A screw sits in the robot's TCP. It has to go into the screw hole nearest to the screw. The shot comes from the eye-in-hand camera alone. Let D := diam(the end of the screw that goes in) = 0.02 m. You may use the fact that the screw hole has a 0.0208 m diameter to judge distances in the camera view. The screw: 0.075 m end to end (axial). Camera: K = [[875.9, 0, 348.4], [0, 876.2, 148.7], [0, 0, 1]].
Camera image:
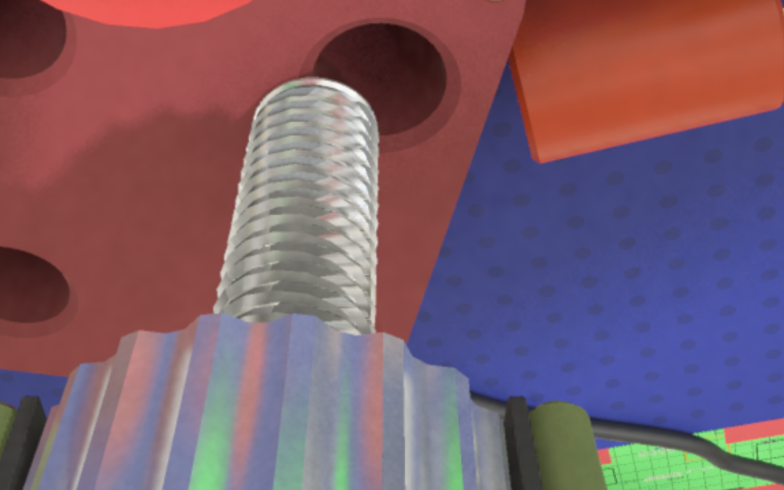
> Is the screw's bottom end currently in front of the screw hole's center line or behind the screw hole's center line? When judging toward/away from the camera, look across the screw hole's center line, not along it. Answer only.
behind
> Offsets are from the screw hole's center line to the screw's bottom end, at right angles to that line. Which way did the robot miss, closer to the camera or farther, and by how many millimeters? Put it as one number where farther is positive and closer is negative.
+6.8 mm
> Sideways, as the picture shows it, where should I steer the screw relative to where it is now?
Further right
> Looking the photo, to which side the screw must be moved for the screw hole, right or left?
Right
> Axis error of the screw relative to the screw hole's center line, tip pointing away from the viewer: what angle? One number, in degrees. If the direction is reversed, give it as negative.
-1
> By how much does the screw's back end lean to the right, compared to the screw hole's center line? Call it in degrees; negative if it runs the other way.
-2
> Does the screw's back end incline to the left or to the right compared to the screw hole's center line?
left
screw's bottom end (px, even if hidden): (315,126)
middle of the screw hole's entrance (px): (379,89)
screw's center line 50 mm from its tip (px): (286,398)
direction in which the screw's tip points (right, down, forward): [0.04, -0.63, 0.77]
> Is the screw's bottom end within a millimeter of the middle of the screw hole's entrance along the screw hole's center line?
yes
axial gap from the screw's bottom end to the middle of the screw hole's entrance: 0.5 mm
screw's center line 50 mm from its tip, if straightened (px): (298,393)
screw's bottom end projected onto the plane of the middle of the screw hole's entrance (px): (315,124)
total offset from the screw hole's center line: 11.9 mm
